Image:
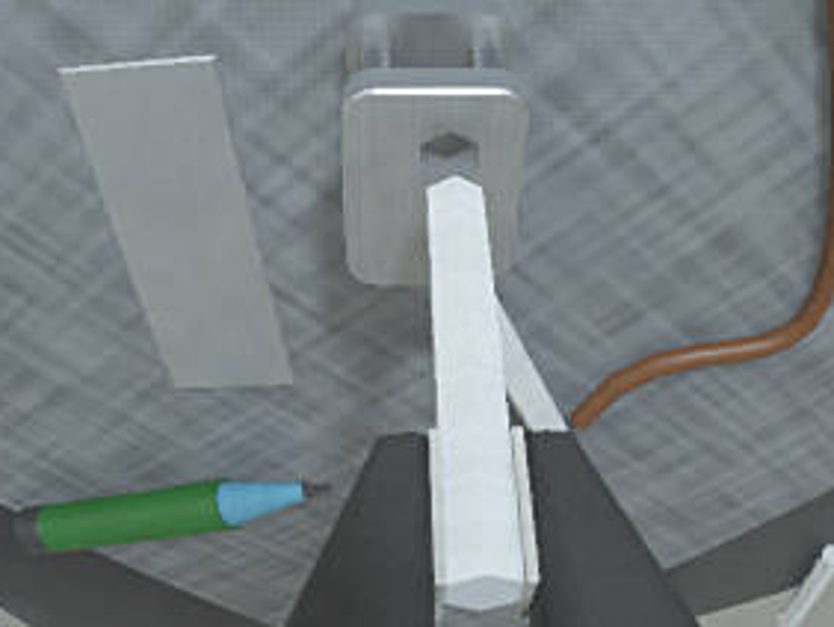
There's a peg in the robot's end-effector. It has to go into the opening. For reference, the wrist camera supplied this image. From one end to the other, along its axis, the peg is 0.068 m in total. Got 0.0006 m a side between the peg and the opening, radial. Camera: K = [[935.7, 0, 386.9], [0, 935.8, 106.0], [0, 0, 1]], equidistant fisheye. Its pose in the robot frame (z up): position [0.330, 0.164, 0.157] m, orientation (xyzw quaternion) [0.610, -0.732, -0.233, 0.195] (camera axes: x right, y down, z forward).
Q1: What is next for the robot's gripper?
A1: It's lined up and straight, so guide it straight in.
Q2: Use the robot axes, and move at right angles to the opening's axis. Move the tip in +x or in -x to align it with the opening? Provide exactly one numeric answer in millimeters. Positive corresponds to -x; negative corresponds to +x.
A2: -0.1
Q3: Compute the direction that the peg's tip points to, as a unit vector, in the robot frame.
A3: [0.00, 0.00, -1.00]
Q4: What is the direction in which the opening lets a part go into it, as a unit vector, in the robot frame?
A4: [0.00, 0.00, -1.00]
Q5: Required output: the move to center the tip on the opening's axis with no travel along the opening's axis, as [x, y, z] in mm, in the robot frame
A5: [0.1, 0.2, 0.0]
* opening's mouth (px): [449, 158]
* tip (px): [454, 199]
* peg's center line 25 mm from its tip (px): [463, 315]
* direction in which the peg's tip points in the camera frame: [0.00, -0.58, 0.82]
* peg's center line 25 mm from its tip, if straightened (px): [463, 315]
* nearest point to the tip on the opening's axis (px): [452, 199]
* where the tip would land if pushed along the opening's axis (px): [450, 158]
